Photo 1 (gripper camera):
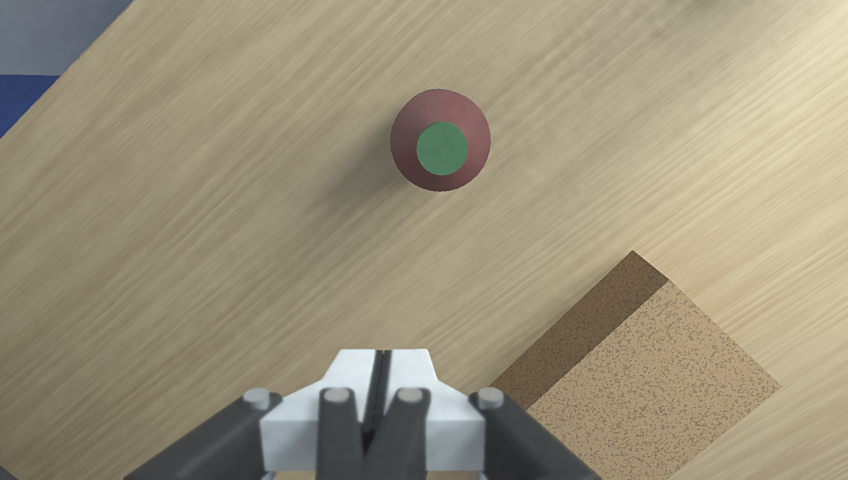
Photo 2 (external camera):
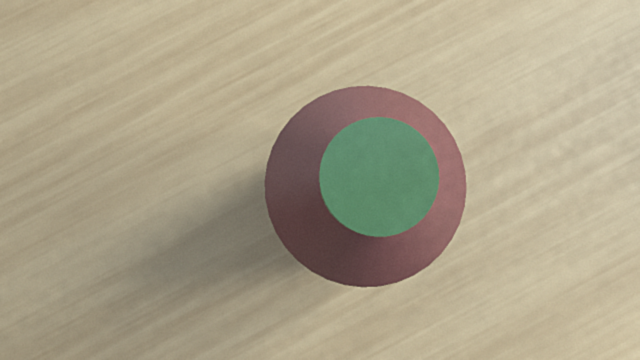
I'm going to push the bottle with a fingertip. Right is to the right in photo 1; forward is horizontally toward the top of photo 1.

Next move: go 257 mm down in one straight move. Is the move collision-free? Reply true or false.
false
